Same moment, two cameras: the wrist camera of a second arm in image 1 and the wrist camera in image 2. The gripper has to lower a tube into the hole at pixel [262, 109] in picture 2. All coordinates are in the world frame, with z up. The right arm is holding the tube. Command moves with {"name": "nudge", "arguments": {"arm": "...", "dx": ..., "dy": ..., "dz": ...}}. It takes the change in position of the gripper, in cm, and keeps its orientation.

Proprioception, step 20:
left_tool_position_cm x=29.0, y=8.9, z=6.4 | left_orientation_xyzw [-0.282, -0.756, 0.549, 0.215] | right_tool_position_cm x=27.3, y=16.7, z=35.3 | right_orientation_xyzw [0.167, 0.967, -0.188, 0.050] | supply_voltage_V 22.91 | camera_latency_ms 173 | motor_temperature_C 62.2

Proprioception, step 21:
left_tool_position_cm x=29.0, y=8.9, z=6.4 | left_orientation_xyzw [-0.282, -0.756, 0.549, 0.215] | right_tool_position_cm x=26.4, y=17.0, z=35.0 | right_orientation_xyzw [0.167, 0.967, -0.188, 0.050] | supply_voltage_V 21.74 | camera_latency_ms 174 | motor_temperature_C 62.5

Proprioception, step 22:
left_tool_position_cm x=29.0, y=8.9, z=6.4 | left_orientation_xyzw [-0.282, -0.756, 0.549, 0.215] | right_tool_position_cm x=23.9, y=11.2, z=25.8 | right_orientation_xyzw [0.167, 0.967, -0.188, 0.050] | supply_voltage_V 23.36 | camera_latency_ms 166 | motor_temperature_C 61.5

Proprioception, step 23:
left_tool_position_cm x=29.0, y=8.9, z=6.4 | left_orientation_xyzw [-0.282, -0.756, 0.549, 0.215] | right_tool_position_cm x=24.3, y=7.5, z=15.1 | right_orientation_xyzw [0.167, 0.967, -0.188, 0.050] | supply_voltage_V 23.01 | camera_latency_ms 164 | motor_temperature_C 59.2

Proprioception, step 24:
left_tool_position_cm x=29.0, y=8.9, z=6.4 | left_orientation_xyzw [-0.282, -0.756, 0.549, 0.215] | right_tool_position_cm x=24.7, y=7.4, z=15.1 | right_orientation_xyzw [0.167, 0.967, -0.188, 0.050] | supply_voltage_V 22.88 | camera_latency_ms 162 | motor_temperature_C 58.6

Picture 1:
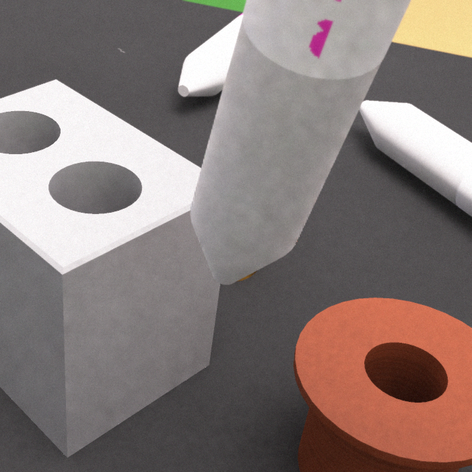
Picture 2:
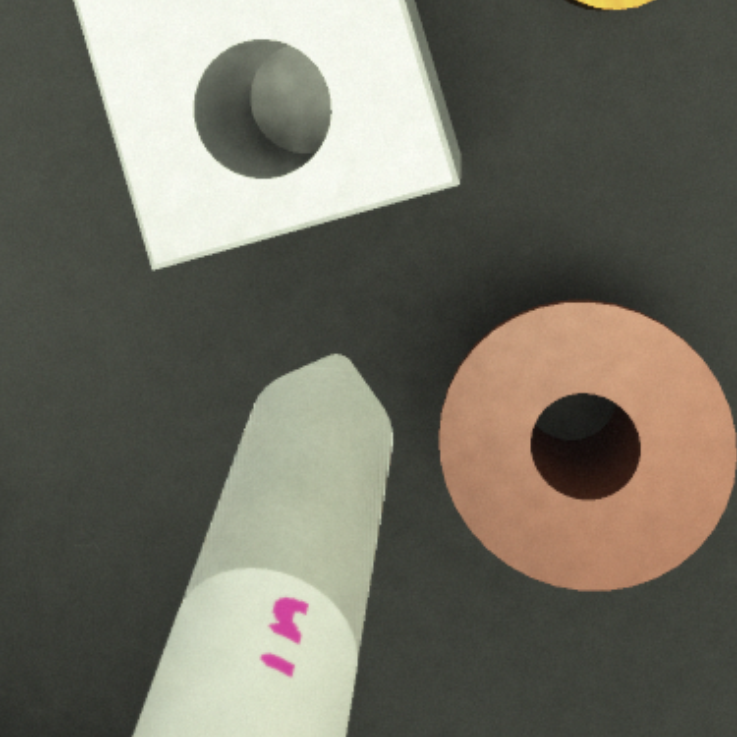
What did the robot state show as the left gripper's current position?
x=29.0, y=8.9, z=6.4

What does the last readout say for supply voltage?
22.88 V

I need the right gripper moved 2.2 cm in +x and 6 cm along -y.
{"name": "nudge", "arguments": {"arm": "right", "dx": 2.2, "dy": -6.0, "dz": 0.0}}

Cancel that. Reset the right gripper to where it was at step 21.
{"name": "nudge", "arguments": {"arm": "right", "dx": 1.7, "dy": 9.6, "dz": 19.9}}
